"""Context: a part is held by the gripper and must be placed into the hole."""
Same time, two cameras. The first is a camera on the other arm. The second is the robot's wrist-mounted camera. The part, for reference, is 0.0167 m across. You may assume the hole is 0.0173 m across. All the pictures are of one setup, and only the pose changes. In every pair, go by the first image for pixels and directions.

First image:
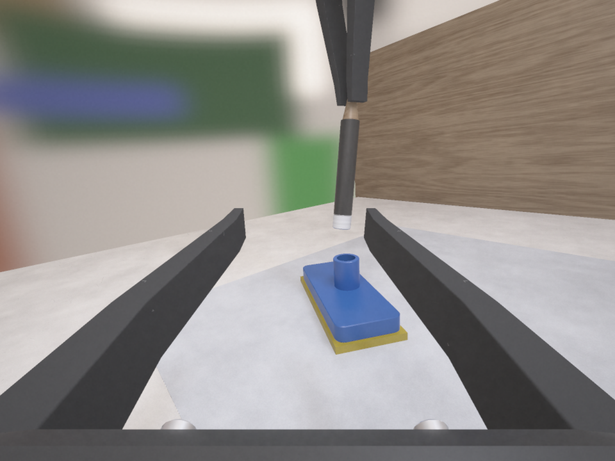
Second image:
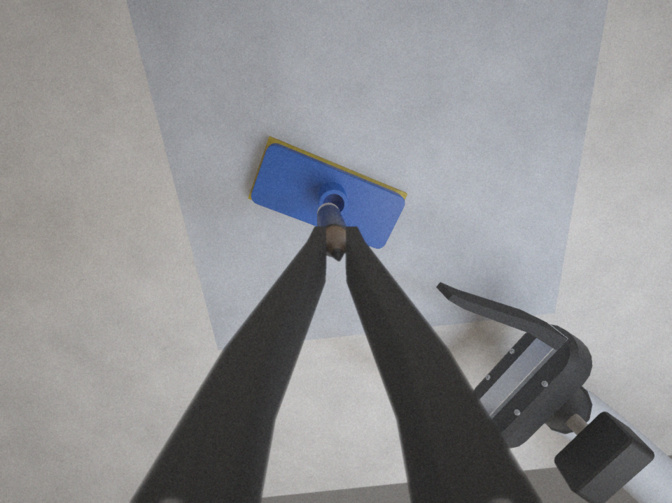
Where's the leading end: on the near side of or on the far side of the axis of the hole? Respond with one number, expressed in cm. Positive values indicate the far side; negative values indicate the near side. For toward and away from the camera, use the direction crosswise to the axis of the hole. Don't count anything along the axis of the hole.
0.4
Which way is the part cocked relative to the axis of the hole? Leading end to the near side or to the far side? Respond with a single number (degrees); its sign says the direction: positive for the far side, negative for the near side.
-7
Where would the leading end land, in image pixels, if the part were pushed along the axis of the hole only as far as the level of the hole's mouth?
(342, 256)

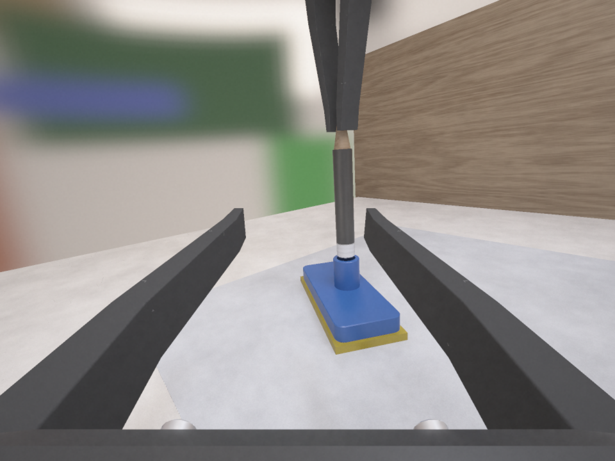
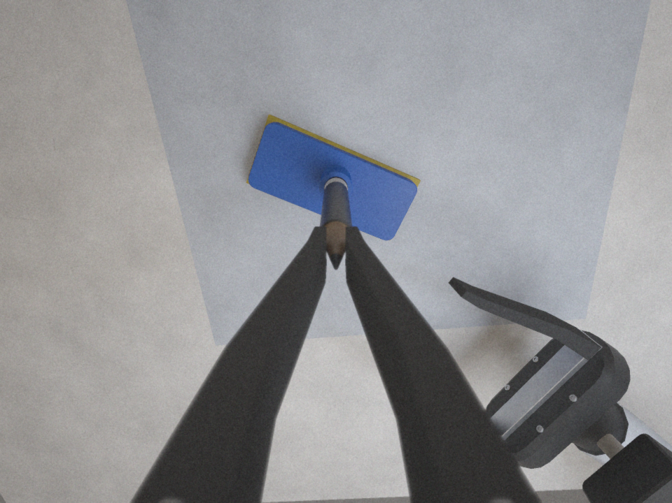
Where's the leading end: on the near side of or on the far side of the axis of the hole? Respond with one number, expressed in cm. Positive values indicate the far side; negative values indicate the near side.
0.0
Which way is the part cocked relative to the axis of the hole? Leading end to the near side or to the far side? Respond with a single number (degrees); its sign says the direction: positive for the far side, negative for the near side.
0
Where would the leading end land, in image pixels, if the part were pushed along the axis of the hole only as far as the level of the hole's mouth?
(346, 257)

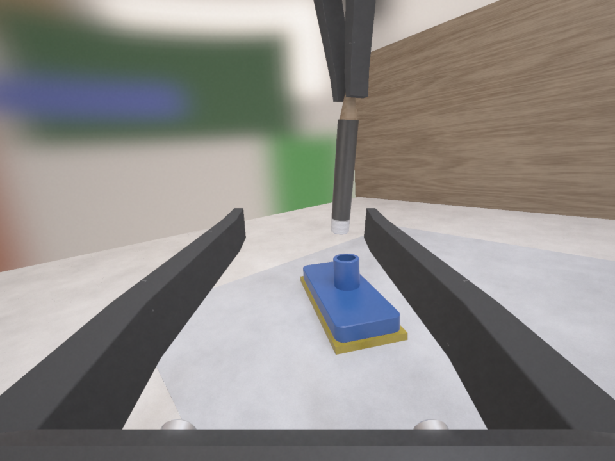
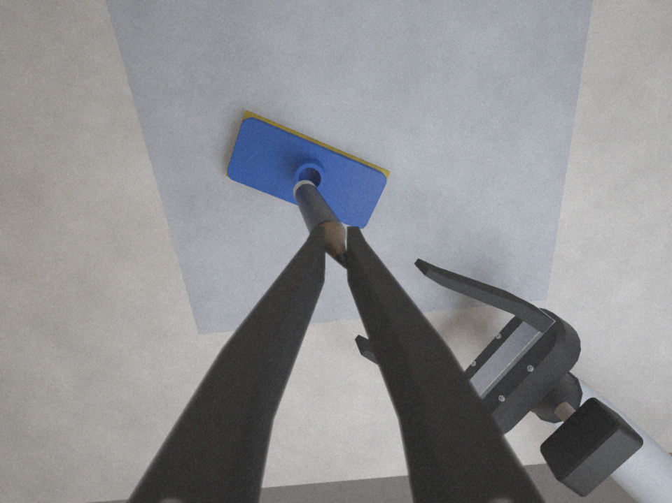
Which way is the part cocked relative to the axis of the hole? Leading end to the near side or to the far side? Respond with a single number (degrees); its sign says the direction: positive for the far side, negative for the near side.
6
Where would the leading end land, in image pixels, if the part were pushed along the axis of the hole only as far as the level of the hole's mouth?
(340, 257)

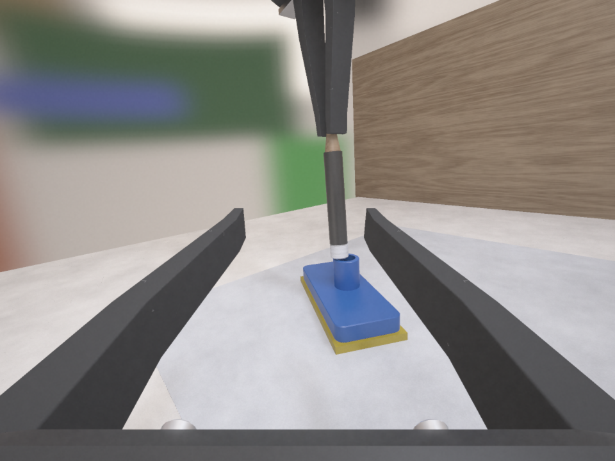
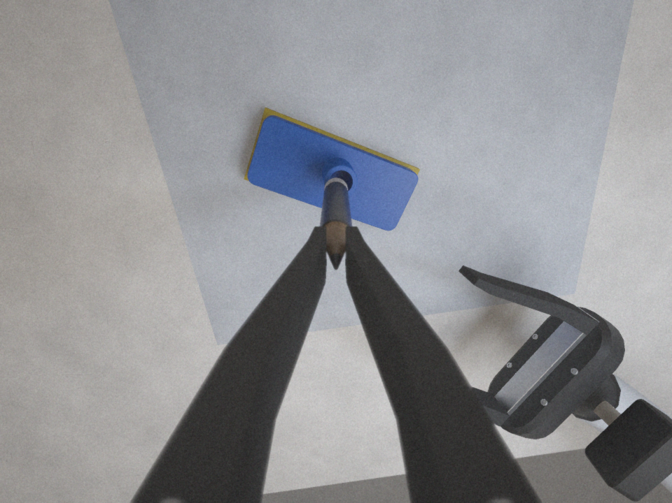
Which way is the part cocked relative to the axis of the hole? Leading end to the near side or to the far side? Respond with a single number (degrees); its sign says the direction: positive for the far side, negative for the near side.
-5
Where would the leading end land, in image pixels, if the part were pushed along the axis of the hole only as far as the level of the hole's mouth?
(339, 258)

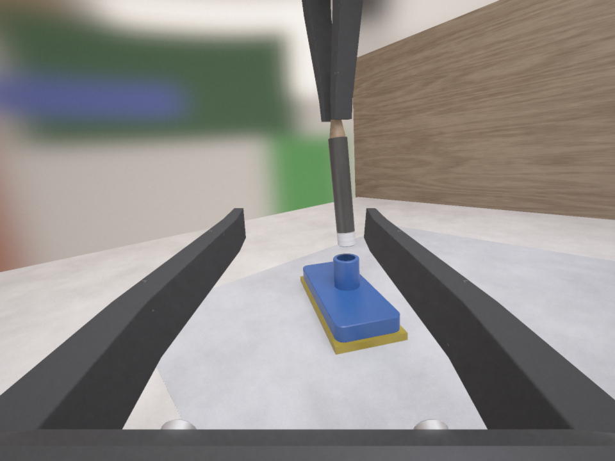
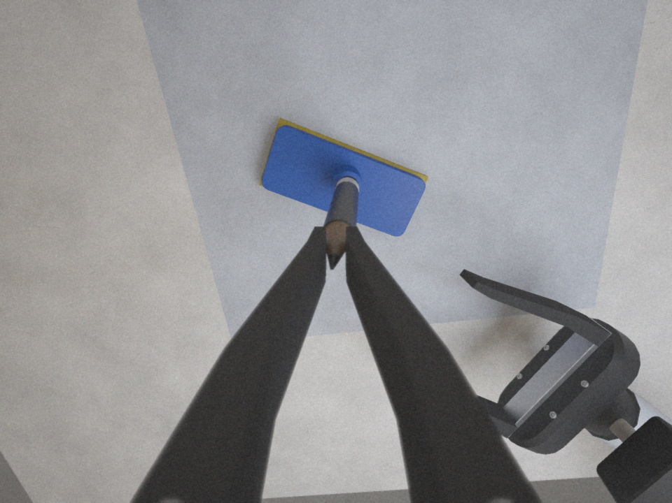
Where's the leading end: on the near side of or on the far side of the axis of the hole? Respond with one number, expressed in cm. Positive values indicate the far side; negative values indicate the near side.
0.1
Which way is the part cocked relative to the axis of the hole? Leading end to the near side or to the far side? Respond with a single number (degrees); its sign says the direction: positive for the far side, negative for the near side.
-3
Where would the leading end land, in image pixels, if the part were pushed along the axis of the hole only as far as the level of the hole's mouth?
(347, 257)

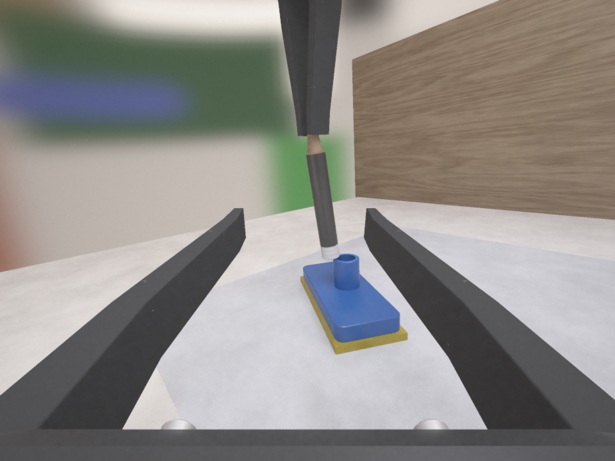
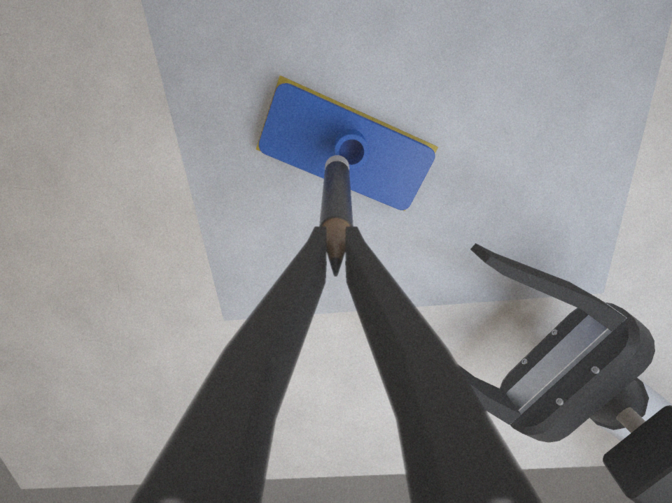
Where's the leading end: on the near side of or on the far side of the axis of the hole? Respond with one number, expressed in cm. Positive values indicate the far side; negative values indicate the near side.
0.1
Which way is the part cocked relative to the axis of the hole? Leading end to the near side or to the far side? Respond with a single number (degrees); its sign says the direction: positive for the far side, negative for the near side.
4
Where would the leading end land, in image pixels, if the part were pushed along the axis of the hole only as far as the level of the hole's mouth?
(331, 257)
